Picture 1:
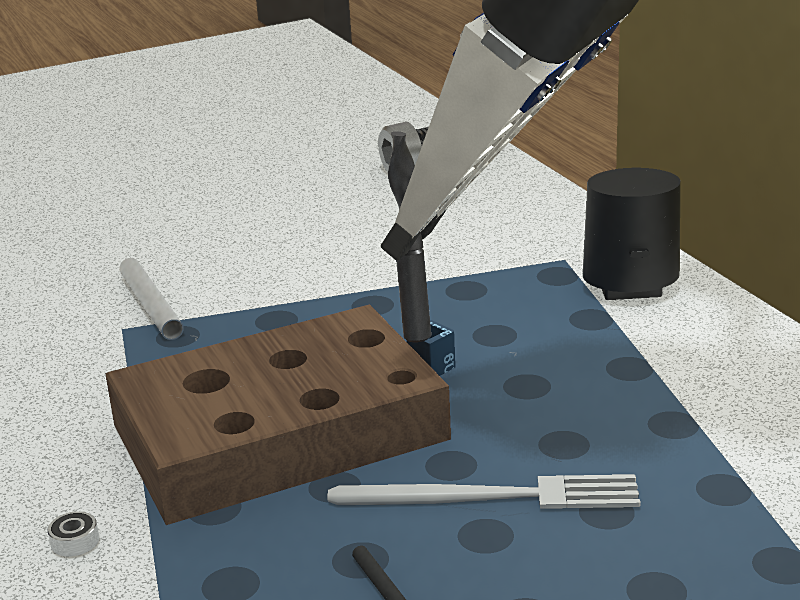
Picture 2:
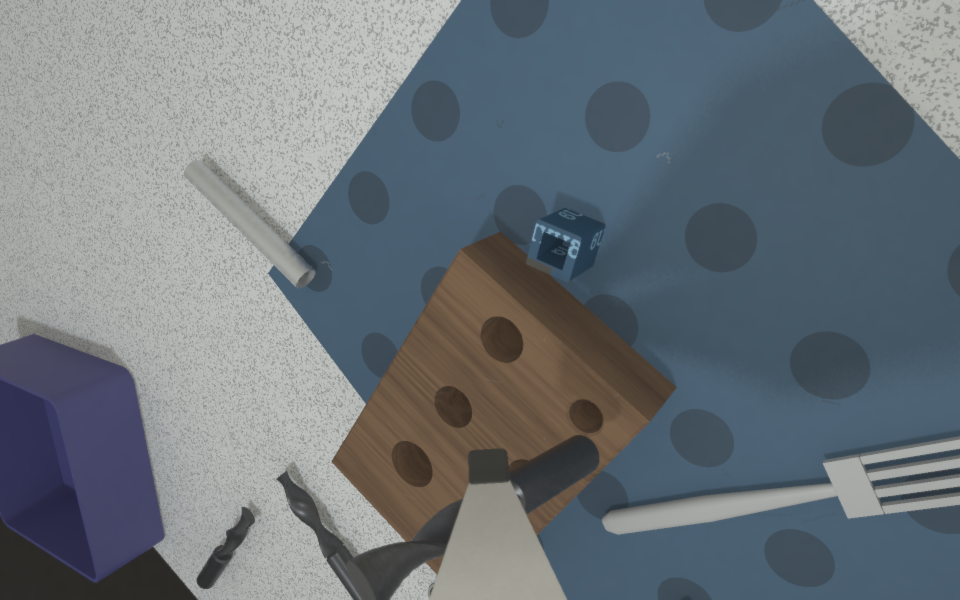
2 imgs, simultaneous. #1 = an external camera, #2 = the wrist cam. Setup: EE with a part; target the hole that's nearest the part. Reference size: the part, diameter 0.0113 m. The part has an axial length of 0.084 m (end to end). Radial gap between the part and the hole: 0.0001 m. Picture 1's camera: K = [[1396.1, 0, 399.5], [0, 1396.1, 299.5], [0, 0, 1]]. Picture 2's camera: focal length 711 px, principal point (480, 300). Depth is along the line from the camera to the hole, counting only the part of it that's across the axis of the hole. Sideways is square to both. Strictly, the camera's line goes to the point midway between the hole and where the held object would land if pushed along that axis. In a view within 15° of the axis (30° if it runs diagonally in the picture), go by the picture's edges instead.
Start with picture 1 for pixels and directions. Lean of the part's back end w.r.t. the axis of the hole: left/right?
left
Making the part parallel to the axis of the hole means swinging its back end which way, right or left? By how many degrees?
right, 2 deg
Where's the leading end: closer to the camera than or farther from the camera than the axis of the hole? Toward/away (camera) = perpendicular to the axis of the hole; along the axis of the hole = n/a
closer
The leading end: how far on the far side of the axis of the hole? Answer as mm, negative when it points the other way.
-4.2
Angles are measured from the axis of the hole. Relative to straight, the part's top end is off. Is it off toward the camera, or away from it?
away
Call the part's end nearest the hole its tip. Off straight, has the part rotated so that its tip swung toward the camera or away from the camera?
Toward the camera
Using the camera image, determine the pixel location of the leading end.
(417, 338)
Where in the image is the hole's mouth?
(401, 376)
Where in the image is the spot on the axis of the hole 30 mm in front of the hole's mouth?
(397, 312)
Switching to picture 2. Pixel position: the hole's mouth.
(584, 417)
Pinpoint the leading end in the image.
(584, 452)
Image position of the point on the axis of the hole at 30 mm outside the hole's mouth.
(540, 463)
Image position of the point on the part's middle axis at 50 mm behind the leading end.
(471, 520)
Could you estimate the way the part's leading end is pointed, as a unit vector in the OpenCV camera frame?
[0.63, -0.15, 0.76]
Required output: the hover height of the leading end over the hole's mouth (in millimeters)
19.7 mm
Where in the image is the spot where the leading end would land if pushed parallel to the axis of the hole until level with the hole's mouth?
(610, 422)
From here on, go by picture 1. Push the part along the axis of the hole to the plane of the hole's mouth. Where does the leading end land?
(419, 380)
